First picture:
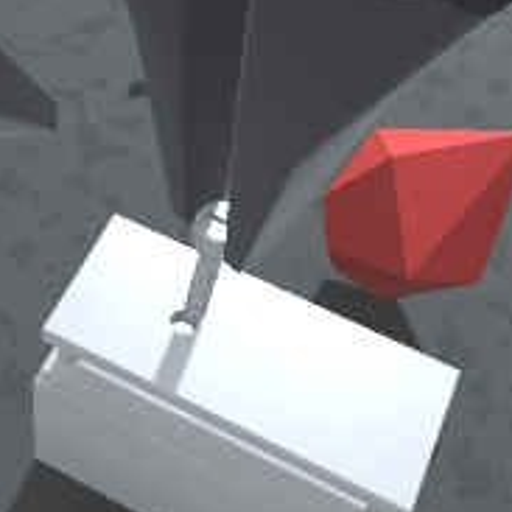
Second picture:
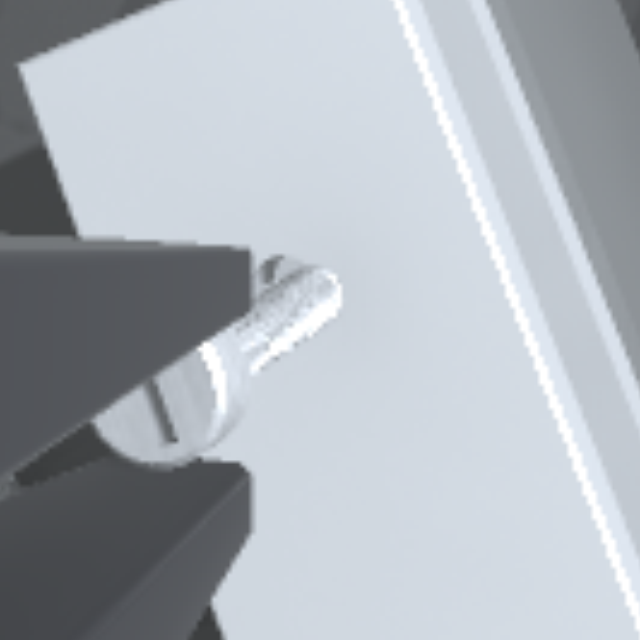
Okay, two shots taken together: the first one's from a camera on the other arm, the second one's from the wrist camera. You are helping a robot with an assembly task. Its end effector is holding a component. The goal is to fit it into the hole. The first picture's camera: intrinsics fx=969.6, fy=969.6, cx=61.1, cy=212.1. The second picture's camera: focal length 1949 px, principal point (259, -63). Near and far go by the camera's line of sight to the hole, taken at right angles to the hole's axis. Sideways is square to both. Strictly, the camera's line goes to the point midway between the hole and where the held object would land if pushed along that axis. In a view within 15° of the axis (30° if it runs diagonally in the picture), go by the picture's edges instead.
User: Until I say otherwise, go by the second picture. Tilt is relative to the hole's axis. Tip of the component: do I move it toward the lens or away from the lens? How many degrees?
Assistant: Toward the lens, 2°
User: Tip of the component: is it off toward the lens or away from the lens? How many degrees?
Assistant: Away from the lens, 2°
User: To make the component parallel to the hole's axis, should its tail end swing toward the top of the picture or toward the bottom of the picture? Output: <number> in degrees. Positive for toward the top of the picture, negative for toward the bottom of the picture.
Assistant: 1
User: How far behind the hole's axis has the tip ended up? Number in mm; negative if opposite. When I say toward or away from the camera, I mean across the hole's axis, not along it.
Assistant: -2
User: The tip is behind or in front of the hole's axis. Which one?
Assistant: In front
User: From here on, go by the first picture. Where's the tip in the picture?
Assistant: (194, 312)
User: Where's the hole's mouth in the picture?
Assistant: (183, 322)
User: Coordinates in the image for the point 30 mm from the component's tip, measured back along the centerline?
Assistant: (219, 230)
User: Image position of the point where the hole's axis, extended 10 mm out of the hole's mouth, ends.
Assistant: (189, 298)
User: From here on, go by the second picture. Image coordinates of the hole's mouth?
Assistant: (284, 292)
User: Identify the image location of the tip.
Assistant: (313, 297)
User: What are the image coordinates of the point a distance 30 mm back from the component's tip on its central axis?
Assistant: (167, 382)
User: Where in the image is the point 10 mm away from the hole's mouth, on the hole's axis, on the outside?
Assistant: (236, 316)
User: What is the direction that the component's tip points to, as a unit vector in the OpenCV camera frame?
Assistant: [0.33, 0.00, 0.95]
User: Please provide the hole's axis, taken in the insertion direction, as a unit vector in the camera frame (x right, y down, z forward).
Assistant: [0.36, 0.00, 0.93]
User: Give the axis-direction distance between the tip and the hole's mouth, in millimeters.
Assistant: 1 mm
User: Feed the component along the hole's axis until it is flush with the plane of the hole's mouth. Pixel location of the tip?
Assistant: (318, 294)
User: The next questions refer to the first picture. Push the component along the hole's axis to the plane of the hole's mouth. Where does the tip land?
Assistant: (193, 314)
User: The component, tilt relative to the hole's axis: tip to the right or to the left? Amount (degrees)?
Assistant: Left, 1°
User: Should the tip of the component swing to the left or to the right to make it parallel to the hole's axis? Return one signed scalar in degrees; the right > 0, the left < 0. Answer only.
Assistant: 1
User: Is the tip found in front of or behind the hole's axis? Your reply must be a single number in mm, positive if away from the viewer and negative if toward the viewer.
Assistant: 2
